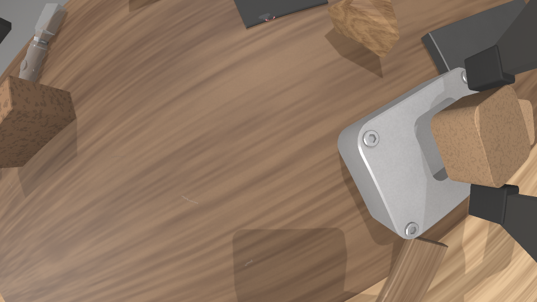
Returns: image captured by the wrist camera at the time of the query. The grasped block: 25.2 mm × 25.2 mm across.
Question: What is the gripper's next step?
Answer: Twist the grasped block 2 deg counterclockwise, as seen from its rear end. Then slide it straight in.
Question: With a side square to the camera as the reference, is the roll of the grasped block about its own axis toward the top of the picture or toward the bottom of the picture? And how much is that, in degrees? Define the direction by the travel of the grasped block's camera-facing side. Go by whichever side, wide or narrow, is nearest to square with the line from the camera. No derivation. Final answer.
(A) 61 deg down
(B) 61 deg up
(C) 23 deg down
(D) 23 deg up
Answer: C
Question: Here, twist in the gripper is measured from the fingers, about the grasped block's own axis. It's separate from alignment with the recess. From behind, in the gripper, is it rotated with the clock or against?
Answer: against
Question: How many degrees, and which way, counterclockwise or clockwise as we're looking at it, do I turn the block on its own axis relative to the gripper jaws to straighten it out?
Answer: 27 degrees clockwise
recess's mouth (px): (447, 138)
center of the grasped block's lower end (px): (461, 137)
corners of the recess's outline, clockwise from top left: (409, 123), (454, 93), (477, 151), (436, 186)
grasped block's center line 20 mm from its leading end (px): (502, 134)
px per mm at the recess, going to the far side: 1.8
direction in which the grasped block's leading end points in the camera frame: [0.00, 0.00, 1.00]
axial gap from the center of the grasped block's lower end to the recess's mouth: 8.8 mm
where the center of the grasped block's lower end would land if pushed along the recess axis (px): (447, 138)
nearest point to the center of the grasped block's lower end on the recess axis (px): (461, 137)
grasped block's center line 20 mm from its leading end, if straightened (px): (501, 135)
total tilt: 1 deg
